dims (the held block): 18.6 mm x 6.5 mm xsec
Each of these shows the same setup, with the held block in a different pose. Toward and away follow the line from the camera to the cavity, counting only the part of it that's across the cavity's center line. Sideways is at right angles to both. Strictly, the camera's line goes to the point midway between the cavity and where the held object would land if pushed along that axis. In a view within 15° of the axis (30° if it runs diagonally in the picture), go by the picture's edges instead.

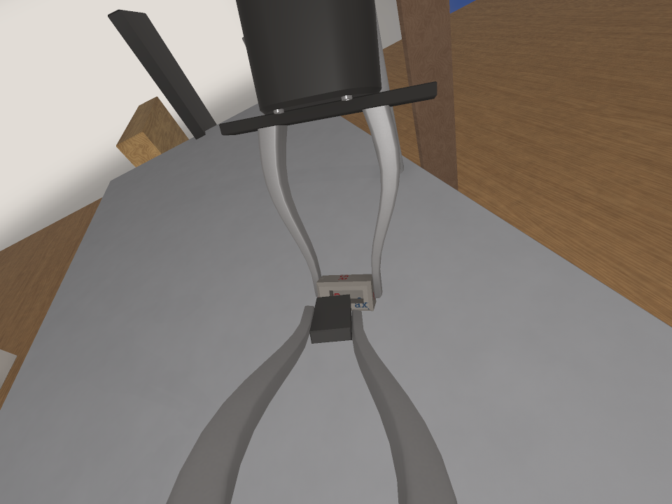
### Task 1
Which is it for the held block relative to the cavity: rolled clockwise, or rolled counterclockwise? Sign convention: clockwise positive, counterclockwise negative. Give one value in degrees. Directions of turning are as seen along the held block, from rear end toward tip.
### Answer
0
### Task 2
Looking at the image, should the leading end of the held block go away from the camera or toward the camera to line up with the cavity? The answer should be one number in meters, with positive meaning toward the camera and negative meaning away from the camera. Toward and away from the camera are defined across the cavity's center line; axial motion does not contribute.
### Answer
-0.0002
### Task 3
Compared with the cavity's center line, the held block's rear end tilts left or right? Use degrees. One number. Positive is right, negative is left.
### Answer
12
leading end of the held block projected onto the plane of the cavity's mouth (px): [339, 292]

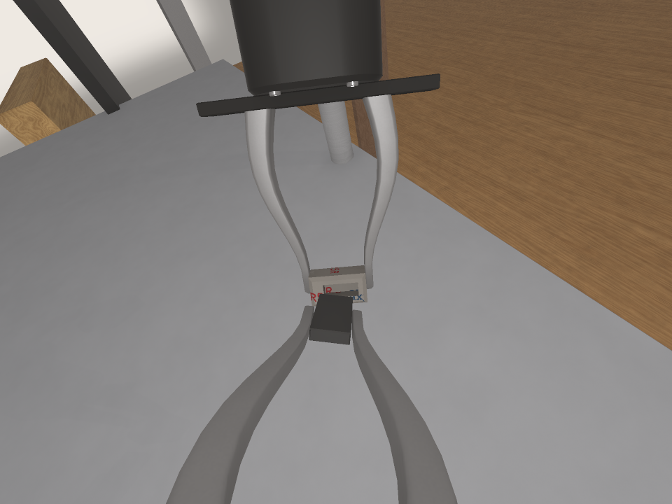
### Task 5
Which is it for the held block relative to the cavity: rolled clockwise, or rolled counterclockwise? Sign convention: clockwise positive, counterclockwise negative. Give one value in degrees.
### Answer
10
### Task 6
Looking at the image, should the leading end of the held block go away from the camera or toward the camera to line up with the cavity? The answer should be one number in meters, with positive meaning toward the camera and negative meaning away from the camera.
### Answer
0.0016
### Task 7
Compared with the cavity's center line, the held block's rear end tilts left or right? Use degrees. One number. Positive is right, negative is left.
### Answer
-3
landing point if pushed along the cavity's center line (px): [336, 292]

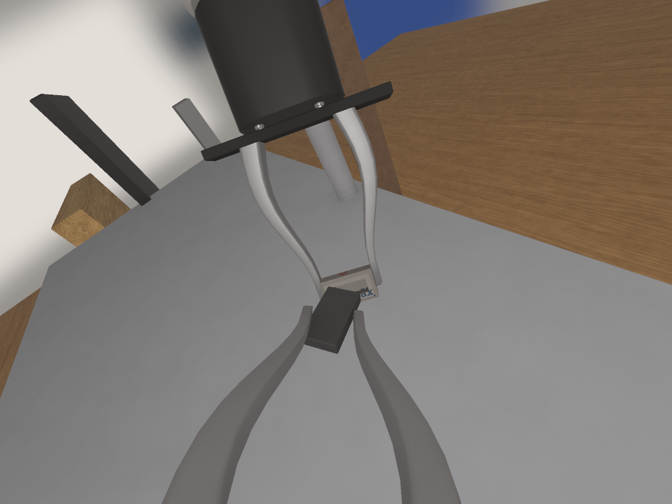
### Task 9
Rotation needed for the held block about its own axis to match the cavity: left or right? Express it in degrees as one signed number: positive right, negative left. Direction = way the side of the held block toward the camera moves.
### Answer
-18
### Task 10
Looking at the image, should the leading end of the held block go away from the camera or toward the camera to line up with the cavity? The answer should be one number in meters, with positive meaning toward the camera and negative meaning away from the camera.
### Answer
-0.0037
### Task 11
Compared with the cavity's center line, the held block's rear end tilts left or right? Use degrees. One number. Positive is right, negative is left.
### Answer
-14
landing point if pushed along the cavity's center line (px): [346, 282]

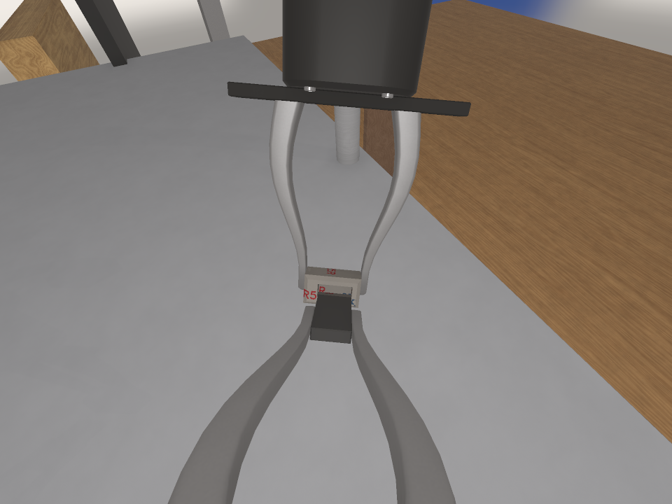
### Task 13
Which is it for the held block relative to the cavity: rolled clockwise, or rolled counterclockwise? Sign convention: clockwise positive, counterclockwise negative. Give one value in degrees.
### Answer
0
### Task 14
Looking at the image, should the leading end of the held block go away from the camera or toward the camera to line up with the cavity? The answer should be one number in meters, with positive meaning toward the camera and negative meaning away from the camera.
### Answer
0.0001
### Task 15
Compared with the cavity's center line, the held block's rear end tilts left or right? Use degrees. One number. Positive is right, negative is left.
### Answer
0
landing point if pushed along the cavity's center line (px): [334, 292]
